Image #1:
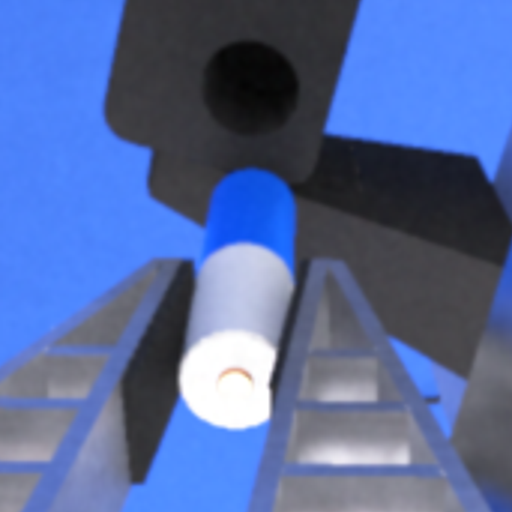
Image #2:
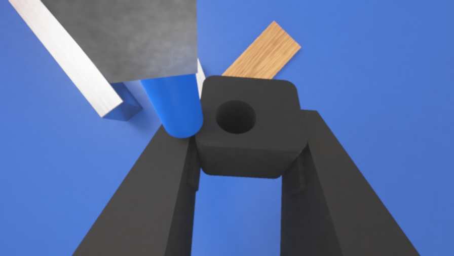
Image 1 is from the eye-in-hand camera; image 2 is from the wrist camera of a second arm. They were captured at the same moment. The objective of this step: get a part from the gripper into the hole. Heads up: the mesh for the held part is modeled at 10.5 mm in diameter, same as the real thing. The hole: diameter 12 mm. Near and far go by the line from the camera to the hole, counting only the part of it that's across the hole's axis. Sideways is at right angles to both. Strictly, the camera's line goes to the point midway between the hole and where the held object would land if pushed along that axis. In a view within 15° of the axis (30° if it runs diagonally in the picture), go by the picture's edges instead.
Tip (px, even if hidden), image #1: (252, 207)
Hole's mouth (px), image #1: (250, 89)
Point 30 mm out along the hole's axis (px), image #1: (217, 165)
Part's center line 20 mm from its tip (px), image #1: (246, 274)
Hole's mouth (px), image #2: (236, 116)
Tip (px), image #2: (183, 121)
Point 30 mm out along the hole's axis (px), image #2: (251, 5)
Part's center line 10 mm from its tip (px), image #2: (176, 98)
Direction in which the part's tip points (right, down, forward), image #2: [-0.04, 0.47, 0.88]
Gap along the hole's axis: 1 mm
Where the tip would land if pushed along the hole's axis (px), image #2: (184, 124)
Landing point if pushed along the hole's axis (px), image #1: (254, 203)

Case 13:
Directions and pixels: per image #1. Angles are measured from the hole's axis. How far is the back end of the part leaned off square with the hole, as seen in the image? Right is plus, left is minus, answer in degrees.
4°

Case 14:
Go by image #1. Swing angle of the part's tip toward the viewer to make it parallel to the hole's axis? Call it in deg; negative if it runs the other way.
0

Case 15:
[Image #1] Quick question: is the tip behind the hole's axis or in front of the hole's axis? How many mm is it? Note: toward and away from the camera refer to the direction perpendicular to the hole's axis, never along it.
14 mm behind

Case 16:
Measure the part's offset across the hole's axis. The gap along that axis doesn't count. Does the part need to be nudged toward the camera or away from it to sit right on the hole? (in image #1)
Toward it

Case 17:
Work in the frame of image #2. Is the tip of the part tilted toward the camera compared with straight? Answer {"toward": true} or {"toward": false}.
{"toward": false}

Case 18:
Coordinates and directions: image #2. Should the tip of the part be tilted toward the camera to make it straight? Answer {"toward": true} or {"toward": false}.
{"toward": true}

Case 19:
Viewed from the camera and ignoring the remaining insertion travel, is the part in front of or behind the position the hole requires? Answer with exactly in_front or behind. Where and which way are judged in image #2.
in_front

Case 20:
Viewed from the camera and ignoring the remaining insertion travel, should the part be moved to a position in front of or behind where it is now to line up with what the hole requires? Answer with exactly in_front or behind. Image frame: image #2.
behind

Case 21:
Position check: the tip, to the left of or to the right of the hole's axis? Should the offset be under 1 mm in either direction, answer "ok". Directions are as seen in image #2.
Left

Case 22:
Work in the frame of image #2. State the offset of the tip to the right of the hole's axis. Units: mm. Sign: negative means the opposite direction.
-15
